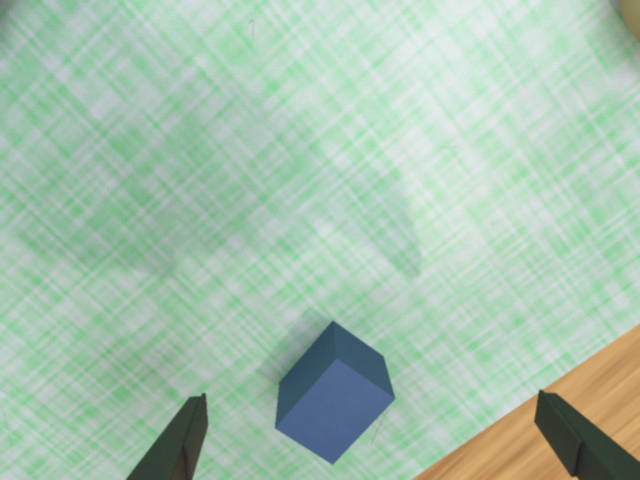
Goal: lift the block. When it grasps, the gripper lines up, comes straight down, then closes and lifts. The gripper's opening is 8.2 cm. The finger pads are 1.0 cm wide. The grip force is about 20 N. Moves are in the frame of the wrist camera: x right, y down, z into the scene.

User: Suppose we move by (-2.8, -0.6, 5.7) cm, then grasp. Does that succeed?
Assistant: No

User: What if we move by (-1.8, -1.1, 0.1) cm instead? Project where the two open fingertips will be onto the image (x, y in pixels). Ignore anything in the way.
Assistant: (137, 363) and (462, 360)
